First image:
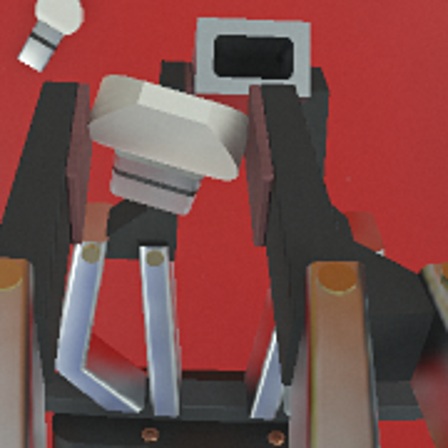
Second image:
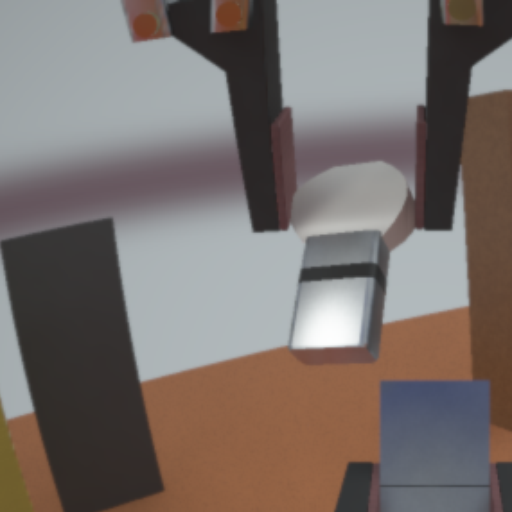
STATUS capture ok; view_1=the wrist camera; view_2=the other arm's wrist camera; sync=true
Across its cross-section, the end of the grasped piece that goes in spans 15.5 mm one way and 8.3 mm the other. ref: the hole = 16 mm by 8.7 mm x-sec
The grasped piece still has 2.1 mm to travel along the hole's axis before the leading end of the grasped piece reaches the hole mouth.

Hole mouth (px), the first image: (253, 57)
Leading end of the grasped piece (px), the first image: (154, 186)
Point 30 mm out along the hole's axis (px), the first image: (271, 17)
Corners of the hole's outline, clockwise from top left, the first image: (214, 34), (293, 37), (293, 80), (212, 77)
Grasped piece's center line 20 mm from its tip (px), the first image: (162, 152)
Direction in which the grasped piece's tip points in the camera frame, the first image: [-0.07, 0.45, 0.89]
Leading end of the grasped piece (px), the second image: (332, 356)
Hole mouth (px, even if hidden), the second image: (434, 384)
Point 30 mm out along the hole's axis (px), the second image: (434, 254)
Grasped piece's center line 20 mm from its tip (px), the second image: (345, 260)
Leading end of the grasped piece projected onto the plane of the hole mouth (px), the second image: (332, 367)
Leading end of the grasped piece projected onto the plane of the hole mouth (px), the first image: (154, 187)
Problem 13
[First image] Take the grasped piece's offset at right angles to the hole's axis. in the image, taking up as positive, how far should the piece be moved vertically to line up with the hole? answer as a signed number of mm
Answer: +25.6 mm
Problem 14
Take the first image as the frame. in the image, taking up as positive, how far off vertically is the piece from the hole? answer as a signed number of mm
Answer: -25.6 mm
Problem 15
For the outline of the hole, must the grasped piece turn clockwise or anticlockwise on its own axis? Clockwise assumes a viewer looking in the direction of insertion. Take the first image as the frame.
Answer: Anticlockwise
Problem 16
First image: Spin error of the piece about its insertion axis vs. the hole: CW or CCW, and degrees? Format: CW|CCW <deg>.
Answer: CW 14
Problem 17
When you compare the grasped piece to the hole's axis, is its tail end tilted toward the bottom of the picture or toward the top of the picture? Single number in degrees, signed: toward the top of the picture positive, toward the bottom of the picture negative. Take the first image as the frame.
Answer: 12
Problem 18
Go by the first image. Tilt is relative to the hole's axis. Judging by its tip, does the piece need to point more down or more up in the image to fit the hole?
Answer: up
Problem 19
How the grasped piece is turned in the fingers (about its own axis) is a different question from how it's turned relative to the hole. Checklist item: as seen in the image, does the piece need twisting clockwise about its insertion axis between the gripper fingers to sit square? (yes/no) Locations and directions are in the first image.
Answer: No
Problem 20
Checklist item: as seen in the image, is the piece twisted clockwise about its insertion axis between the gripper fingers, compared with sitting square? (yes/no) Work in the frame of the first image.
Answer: Yes
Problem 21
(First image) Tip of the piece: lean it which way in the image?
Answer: Right
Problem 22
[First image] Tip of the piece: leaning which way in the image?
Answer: Left
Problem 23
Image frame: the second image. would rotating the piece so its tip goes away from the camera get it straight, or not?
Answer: yes
